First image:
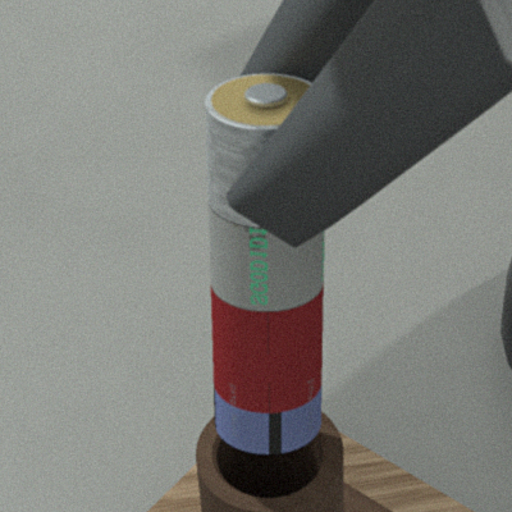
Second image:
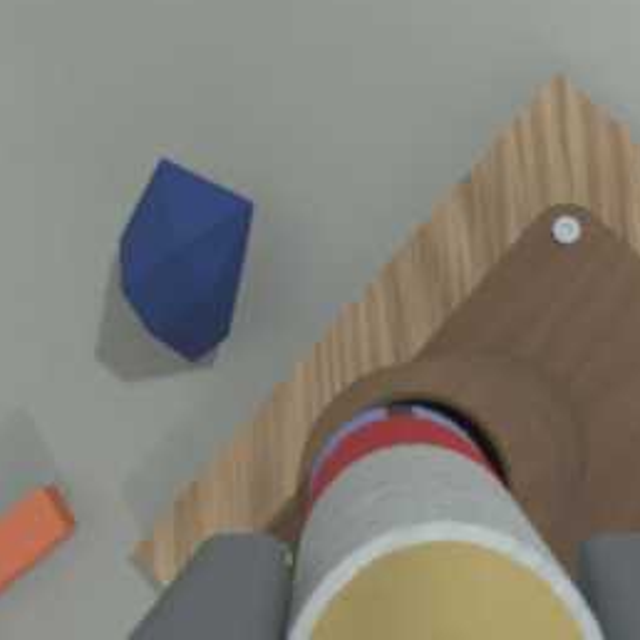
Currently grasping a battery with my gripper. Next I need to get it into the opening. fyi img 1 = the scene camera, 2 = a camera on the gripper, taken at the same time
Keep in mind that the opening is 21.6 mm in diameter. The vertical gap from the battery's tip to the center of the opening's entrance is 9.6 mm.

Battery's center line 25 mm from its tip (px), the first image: (267, 316)
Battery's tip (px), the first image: (267, 422)
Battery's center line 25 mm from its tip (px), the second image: (412, 552)
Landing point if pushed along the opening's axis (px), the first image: (269, 452)
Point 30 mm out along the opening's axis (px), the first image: (264, 354)
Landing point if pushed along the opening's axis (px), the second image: (416, 495)
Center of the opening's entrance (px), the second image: (417, 495)
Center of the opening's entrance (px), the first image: (269, 452)
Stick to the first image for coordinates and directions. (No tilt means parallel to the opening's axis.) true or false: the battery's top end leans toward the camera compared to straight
false
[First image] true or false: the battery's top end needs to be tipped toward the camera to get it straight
true
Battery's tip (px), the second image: (401, 505)
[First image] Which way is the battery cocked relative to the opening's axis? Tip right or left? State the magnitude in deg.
2° left
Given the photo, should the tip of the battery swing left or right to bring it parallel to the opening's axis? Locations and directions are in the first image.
Right
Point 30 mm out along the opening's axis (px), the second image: (360, 531)
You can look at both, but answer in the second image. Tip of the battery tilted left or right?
Left
